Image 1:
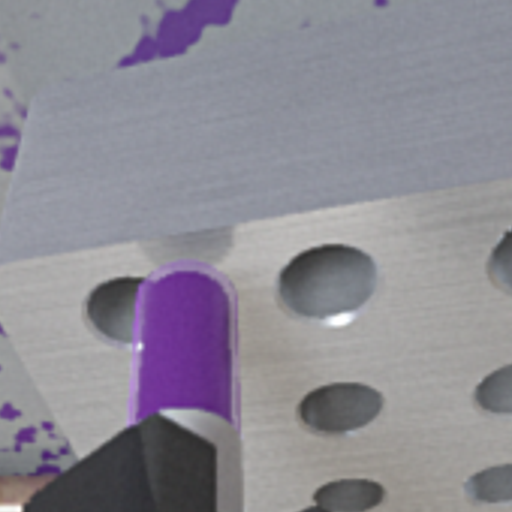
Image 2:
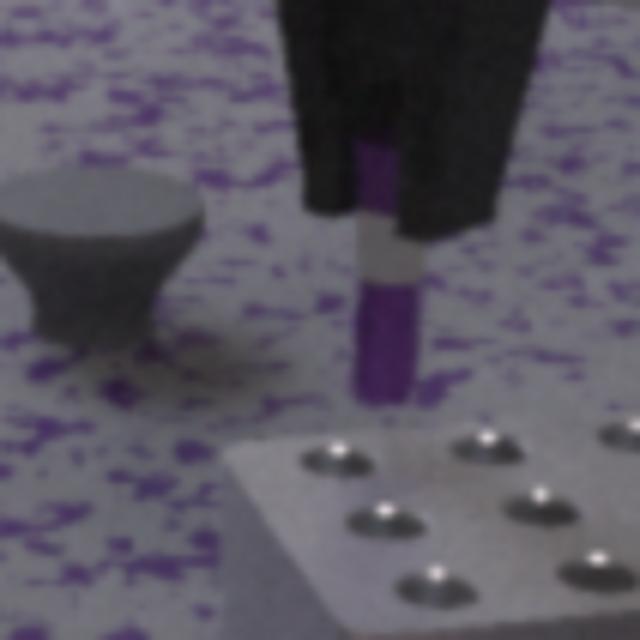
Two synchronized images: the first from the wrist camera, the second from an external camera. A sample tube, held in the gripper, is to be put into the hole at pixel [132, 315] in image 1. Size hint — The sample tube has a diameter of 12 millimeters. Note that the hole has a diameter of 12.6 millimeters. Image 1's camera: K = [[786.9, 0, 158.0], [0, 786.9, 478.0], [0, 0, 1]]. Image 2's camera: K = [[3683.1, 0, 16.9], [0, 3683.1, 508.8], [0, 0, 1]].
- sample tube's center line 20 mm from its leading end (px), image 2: (389, 287)
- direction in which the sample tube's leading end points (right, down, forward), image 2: [-0.02, 0.93, 0.37]
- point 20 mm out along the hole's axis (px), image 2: (345, 349)
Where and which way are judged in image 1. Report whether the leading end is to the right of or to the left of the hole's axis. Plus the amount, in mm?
6.7 mm right
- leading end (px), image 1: (187, 296)
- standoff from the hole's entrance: 6.9 mm
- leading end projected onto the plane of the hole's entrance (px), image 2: (381, 438)
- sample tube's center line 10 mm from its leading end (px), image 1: (185, 357)
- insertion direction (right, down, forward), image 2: [0.00, 0.92, 0.40]
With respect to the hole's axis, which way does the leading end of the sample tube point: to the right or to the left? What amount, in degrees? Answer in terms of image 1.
0.8° left
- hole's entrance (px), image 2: (340, 462)
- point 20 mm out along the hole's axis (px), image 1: (121, 434)
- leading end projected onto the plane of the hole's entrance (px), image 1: (188, 257)
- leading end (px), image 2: (382, 400)
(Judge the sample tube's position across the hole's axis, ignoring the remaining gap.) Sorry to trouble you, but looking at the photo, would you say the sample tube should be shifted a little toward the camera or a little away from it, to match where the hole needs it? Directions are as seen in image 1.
away
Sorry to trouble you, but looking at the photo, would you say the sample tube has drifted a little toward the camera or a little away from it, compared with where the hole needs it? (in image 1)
toward
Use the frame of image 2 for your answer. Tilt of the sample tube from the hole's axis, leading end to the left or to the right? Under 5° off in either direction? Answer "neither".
neither
